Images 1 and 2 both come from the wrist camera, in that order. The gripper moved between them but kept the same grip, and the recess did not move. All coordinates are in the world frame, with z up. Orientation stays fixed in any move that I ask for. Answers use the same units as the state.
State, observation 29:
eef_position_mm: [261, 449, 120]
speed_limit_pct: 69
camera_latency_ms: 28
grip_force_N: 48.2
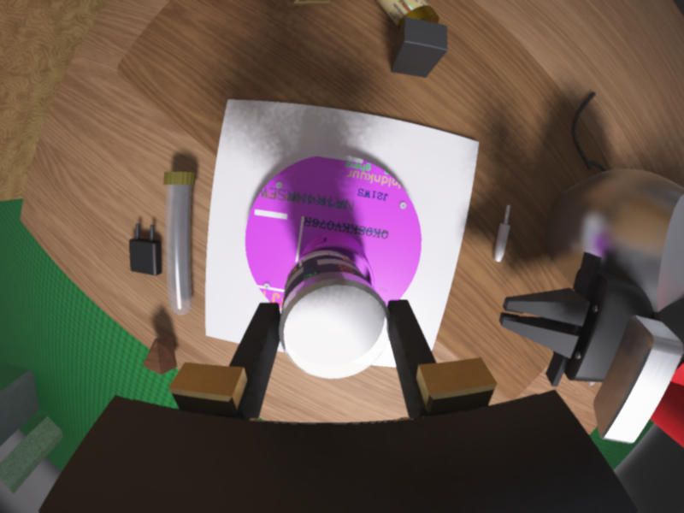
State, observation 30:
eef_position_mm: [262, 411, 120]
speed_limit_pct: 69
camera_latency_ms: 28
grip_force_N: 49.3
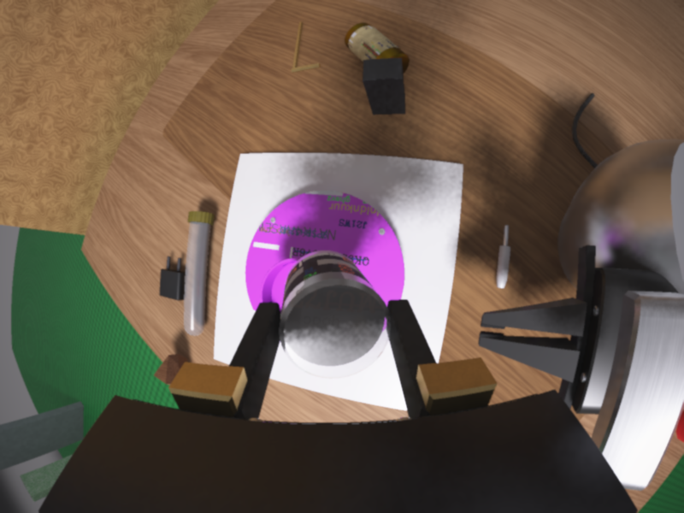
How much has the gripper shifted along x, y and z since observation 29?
[1, -38, 0]

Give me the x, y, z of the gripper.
[262, 411, 120]
